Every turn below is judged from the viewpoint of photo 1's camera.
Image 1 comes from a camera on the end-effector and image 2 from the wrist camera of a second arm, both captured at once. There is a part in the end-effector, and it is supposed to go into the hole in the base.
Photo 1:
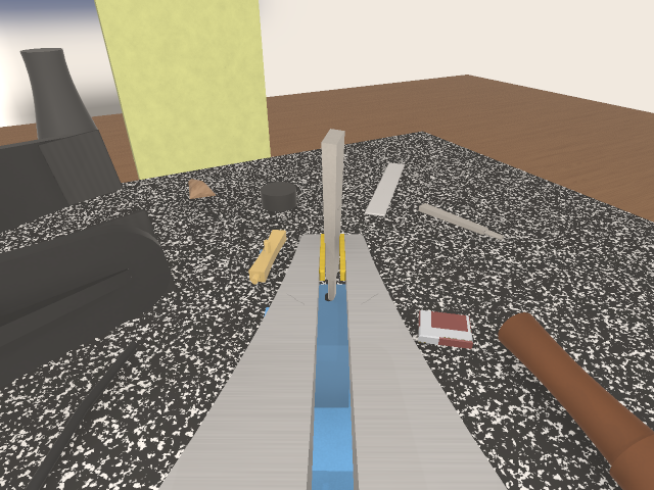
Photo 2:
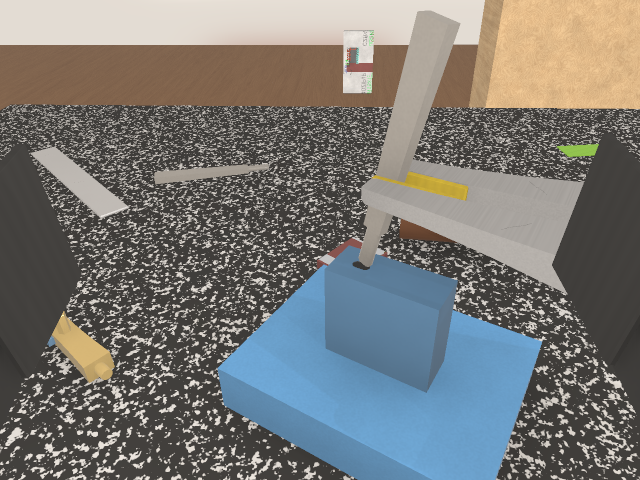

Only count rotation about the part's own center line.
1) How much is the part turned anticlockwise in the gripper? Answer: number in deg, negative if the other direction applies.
-17.0
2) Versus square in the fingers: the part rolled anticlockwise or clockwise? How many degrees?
Clockwise, 17.0°
